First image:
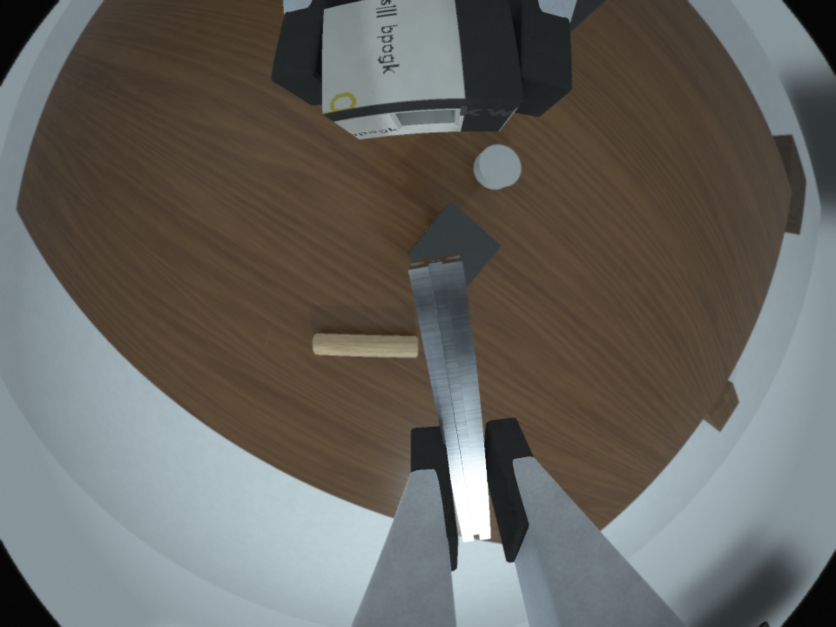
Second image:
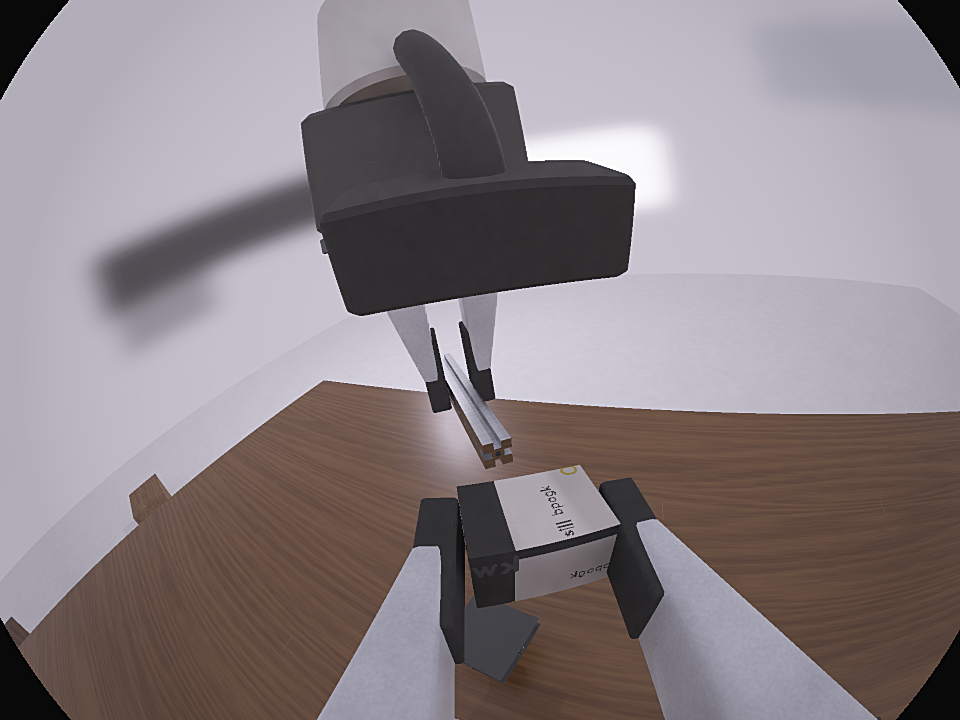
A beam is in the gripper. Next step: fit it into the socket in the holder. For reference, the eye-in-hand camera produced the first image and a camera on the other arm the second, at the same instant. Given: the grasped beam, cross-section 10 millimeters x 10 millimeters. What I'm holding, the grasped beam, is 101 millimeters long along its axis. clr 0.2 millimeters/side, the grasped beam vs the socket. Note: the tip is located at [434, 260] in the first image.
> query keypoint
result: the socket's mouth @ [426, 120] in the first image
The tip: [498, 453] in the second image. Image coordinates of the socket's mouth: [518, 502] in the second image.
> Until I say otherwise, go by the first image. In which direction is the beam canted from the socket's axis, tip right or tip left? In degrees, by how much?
left, 7°
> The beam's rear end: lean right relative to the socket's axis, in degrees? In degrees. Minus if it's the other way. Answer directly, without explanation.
7
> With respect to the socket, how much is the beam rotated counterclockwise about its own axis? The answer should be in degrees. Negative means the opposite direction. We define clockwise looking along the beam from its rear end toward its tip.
-2
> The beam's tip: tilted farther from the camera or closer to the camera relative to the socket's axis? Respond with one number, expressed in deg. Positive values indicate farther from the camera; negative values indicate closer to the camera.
1
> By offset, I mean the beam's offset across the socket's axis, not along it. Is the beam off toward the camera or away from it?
away
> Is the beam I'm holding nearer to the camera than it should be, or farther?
It's farther than it should be.
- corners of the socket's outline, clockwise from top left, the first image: [393, 114], [456, 110], [454, 126], [402, 129]
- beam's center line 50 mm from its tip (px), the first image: [464, 444]
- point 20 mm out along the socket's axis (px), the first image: [432, 224]
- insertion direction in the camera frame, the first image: [-0.05, -0.93, -0.35]
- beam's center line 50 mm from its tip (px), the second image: [462, 395]
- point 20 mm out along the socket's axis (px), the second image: [502, 460]
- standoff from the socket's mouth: 27.4 mm
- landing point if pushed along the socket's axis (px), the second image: [518, 508]
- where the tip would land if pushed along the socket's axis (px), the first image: [427, 123]
